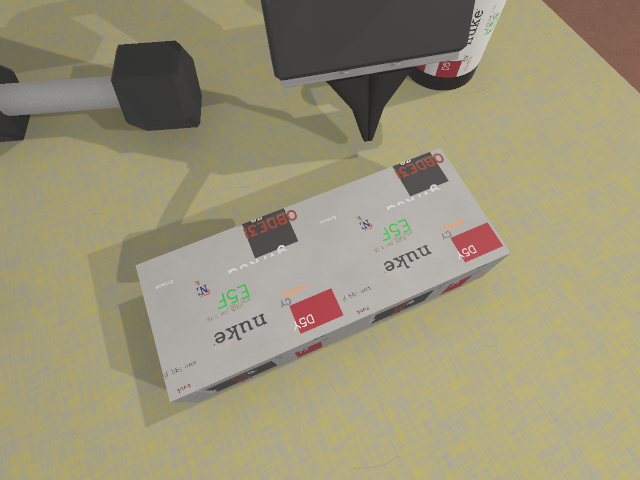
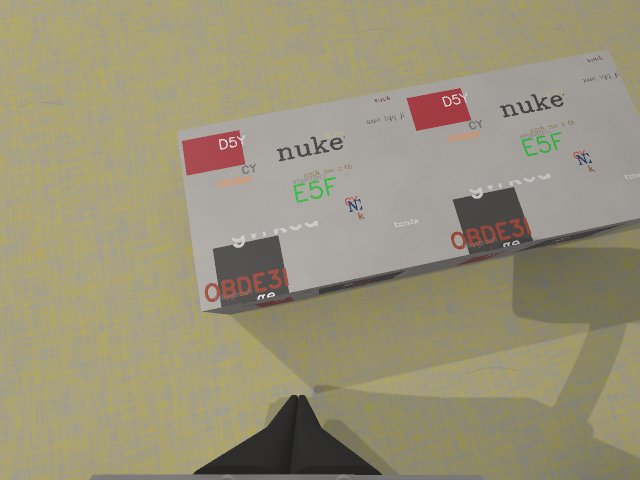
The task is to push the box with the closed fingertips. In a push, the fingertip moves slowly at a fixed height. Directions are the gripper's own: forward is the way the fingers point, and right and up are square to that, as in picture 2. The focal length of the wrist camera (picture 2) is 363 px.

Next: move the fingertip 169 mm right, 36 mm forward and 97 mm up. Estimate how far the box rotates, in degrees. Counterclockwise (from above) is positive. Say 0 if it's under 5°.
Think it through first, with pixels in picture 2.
The push goes from (298, 402) to (619, 193).
In picture 2, it goes mostly right.
The center of mass is at (409, 188). Projected to the push's height, it's at (406, 194).
The push's line passes below the center of mass.
Pushing right, below the center of mass, turns it counterclockwise.
Answer: 8

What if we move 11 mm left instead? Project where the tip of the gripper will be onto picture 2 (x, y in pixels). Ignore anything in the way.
(273, 402)
